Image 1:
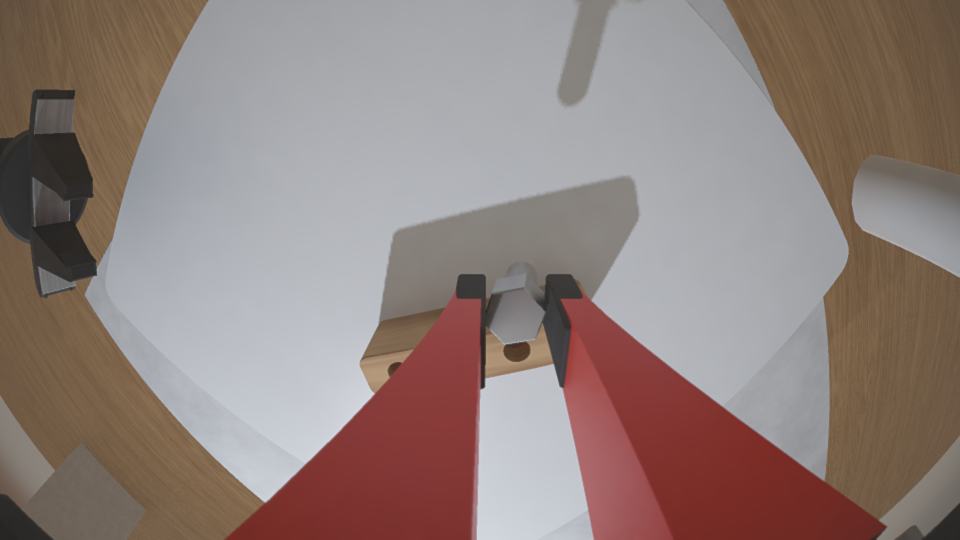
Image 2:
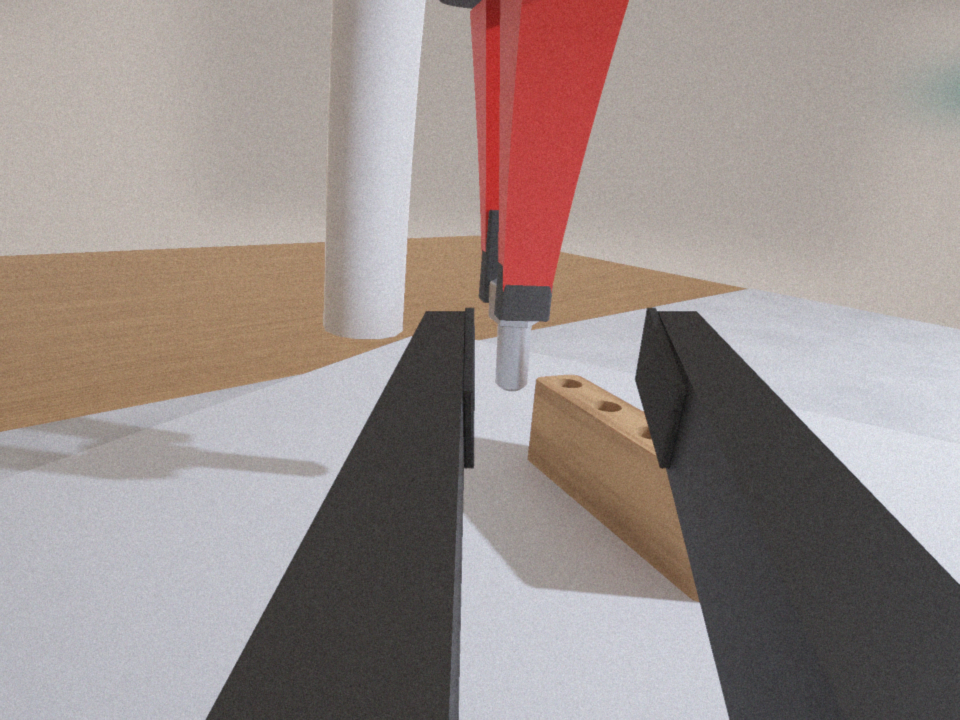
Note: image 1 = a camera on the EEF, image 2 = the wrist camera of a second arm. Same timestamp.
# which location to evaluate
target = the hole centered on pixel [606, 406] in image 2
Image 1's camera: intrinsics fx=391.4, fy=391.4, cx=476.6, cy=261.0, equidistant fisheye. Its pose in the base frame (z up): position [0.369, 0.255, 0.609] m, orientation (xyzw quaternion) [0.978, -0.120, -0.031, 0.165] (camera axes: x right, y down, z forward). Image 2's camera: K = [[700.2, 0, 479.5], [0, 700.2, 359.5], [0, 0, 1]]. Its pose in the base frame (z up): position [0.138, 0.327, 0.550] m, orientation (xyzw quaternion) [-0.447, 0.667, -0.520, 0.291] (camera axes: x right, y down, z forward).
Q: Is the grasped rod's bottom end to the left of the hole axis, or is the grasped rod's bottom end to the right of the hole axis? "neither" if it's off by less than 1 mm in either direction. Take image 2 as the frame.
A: left
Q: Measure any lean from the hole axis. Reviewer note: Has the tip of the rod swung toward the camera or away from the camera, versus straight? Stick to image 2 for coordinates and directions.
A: The tip has swung 9° away from the camera.
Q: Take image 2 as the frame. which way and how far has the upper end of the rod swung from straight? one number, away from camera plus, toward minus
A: -9°
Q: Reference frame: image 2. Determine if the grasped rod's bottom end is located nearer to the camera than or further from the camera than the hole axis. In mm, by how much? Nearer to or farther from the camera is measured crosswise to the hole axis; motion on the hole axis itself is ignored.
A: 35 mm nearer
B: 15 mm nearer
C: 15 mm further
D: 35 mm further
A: B
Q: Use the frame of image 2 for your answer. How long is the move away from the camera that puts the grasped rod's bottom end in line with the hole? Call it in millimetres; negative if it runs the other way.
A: 15
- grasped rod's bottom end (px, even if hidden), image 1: (521, 275)
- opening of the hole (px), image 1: (517, 350)
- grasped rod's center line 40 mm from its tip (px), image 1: (515, 312)
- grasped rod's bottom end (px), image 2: (511, 386)
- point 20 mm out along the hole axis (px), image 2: (612, 360)
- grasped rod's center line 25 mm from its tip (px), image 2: (514, 328)
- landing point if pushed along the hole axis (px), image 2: (509, 406)
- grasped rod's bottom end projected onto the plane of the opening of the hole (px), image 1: (519, 268)
